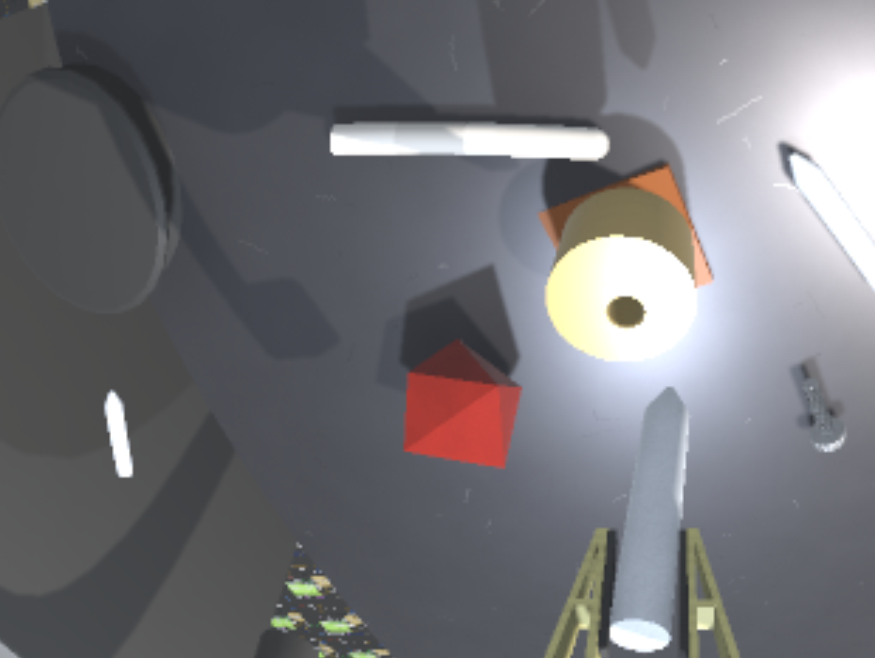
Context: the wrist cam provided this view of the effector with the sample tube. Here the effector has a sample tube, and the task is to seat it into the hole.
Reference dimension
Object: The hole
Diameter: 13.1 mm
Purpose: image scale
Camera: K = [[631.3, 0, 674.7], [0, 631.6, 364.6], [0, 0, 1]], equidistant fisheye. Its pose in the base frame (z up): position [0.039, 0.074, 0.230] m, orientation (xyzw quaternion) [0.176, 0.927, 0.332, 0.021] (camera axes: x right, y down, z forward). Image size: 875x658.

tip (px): [669, 391]
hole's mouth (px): [625, 312]
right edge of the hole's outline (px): [644, 313]
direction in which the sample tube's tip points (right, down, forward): [0.07, -0.58, 0.81]
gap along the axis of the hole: 53.1 mm
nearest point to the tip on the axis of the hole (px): [615, 417]
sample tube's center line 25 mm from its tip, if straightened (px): [669, 457]
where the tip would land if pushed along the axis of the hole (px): [670, 287]
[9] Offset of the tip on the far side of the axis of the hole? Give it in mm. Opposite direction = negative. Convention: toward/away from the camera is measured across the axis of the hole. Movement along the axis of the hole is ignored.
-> -11.5
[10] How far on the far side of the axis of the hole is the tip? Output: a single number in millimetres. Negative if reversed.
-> -11.5
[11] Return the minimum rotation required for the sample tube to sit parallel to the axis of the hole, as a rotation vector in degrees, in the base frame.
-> [-6, -2, 0]
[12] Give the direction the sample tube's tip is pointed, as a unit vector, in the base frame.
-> [-0.12, 0.10, -0.99]
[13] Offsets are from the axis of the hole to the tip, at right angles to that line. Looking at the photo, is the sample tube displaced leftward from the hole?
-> No
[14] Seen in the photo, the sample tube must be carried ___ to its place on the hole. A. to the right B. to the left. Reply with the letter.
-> B
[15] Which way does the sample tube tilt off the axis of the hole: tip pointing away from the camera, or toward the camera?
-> away
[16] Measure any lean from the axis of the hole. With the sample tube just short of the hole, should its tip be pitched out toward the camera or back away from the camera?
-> Out toward the camera
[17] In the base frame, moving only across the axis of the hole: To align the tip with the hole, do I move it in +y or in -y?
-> +y
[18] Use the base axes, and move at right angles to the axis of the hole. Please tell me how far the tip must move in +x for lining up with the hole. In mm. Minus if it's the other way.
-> 18.5
